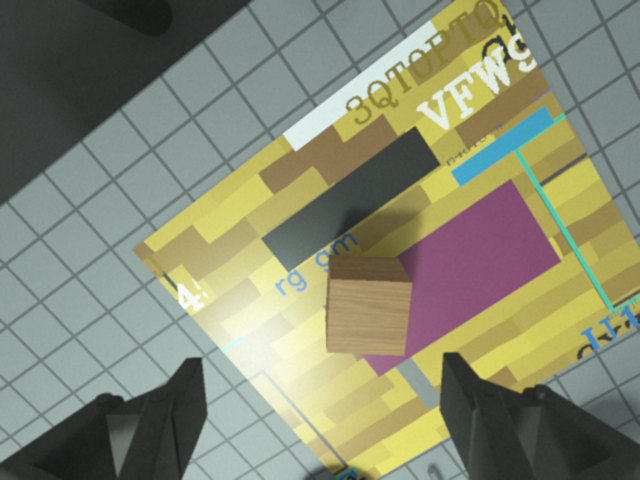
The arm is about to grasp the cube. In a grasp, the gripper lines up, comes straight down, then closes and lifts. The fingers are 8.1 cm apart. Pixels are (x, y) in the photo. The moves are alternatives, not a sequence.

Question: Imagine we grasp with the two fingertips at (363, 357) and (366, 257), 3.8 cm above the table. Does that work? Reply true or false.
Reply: true

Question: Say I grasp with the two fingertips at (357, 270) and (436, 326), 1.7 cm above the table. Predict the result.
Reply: A finger hits the cube on the way in.

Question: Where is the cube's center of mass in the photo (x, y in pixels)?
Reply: (364, 302)

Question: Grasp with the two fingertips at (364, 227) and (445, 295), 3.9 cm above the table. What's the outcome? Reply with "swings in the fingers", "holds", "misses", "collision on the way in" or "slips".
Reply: slips

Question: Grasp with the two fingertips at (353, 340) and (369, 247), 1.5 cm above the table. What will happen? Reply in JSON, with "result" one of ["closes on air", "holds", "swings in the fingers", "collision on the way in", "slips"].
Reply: {"result": "holds"}

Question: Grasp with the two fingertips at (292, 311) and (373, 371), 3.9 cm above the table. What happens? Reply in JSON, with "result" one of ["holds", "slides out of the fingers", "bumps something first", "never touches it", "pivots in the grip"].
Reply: {"result": "slides out of the fingers"}

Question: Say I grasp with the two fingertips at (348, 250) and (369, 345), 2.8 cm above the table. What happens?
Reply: It's held firmly, and lifts cleanly.

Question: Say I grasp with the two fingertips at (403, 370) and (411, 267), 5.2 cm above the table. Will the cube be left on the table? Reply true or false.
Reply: false

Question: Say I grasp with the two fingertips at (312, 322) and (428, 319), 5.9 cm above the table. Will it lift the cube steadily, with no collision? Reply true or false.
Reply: false

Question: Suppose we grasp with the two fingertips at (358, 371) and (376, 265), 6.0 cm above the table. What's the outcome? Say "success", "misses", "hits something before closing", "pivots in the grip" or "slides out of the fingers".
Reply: misses

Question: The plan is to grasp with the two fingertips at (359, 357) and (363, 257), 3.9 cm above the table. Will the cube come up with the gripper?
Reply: Yes

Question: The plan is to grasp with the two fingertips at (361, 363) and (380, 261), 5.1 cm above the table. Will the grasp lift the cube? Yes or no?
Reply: Yes
